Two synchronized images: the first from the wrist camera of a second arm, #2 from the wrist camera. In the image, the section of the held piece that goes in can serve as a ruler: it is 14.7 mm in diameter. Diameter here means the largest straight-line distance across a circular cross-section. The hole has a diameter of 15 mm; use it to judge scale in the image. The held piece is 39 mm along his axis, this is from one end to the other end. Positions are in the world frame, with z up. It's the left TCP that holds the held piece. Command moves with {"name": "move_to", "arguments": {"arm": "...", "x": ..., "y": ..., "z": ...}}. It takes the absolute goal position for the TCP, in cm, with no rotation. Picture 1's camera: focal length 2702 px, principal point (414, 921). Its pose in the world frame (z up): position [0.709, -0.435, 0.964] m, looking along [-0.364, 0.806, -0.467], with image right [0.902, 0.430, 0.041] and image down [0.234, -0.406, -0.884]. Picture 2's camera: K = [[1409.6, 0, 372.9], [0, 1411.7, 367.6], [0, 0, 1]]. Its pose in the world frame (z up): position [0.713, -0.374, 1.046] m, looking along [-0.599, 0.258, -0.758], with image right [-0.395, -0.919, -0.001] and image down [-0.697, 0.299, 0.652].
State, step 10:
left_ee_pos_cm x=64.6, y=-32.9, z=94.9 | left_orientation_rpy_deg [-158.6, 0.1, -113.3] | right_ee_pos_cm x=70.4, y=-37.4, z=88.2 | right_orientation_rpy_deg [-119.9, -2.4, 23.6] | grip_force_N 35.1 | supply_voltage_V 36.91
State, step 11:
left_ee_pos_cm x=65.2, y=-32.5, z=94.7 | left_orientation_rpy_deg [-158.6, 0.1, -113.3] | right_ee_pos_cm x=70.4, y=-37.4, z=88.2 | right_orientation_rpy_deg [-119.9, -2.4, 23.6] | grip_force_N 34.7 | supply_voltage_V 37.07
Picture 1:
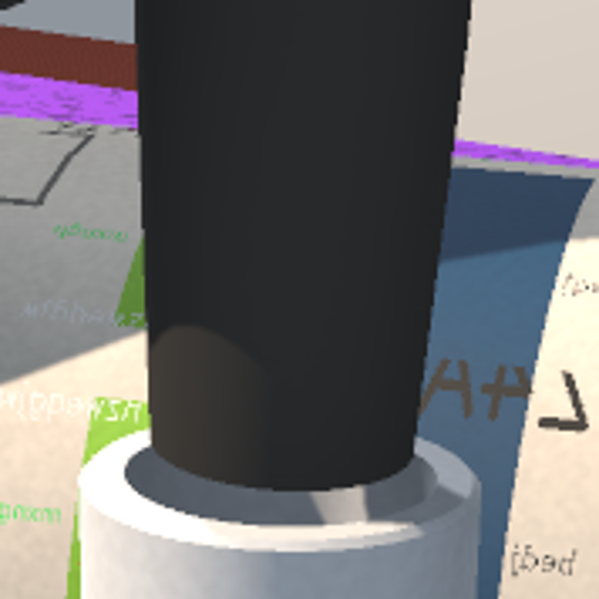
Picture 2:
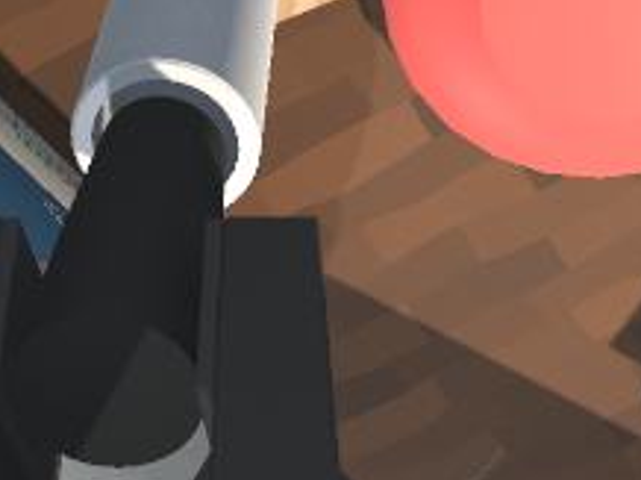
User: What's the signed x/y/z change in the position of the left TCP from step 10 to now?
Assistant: x=0.6, y=0.4, z=-0.2
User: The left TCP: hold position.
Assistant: {"name": "move_to", "arguments": {"arm": "left", "x": 65.2, "y": -32.5, "z": 94.7}}
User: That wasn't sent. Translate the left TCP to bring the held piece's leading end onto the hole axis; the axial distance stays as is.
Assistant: {"name": "move_to", "arguments": {"arm": "left", "x": 65.2, "y": -32.5, "z": 94.7}}
